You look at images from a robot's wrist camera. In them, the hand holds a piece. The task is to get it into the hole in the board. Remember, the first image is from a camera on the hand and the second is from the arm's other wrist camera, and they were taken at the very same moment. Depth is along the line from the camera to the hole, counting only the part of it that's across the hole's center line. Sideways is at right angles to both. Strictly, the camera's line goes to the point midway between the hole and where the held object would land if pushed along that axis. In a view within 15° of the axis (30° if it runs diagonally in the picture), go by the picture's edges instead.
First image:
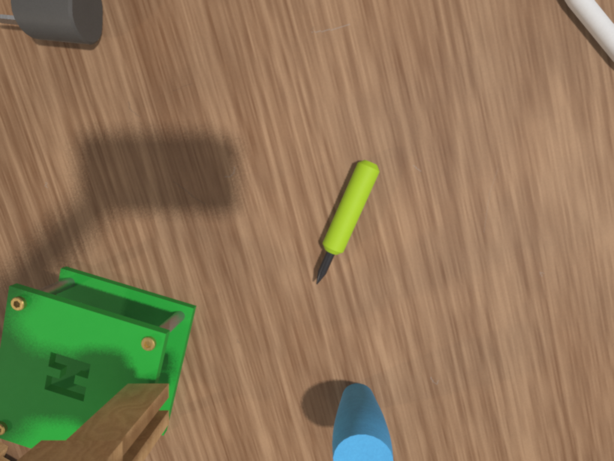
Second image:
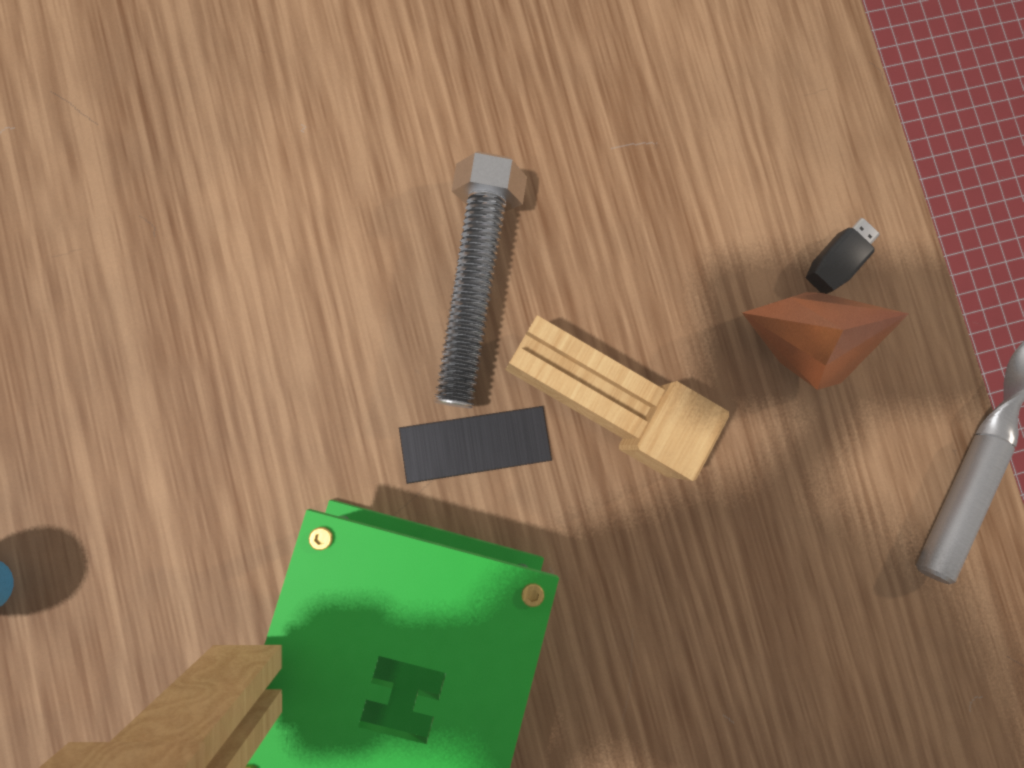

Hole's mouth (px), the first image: [67, 376]
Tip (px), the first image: [148, 403]
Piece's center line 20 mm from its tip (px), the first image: [123, 432]
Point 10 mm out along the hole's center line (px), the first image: [48, 391]
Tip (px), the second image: [247, 678]
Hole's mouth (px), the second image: [402, 699]
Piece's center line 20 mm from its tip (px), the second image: [205, 728]
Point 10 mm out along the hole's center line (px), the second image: [398, 717]
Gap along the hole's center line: 3.6 mm
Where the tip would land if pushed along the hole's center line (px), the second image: [252, 672]
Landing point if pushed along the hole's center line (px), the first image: [153, 398]
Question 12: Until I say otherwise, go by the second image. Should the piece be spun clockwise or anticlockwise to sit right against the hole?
clockwise
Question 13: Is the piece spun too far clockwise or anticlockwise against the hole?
anticlockwise
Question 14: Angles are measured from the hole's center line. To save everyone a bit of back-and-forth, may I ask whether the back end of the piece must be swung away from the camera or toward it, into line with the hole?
Toward
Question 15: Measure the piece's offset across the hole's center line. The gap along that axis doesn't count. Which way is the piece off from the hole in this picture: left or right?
left
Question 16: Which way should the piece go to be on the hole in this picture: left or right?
right
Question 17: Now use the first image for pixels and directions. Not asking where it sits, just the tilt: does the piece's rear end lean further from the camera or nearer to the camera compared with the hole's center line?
Nearer
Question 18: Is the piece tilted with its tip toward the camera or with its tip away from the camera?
It's tilted 9° with its tip away from the camera.
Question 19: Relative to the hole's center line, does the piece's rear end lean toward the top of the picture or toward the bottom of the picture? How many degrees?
2 degrees up
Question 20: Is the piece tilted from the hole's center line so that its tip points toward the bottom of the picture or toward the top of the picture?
Down
